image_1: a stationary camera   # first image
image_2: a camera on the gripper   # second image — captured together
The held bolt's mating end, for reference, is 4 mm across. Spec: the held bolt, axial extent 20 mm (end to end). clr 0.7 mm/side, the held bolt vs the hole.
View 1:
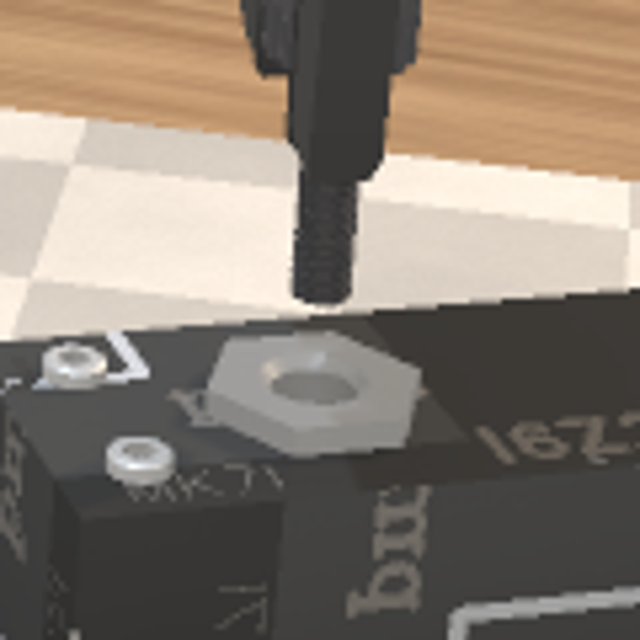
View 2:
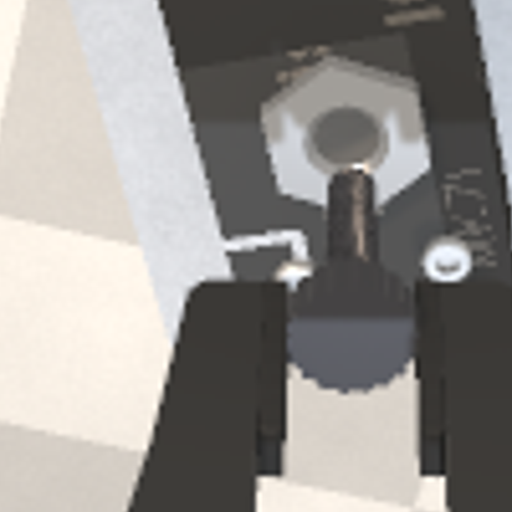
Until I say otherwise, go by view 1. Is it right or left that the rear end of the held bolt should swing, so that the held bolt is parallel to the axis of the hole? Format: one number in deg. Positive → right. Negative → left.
1
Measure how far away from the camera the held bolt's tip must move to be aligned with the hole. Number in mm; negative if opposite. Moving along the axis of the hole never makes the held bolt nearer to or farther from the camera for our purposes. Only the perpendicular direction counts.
0.5
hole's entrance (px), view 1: (314, 379)
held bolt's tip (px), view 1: (320, 293)
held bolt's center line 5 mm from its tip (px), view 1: (325, 220)
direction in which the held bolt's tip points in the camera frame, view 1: [-0.05, 0.95, 0.30]
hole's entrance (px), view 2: (346, 143)
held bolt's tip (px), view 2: (352, 187)
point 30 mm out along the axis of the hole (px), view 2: (344, 370)
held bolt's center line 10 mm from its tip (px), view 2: (352, 261)
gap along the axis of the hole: 6.2 mm
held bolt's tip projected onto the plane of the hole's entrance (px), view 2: (352, 146)
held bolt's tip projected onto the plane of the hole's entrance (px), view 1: (311, 382)
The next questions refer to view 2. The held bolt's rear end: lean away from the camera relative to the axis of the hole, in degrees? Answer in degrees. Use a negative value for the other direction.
1
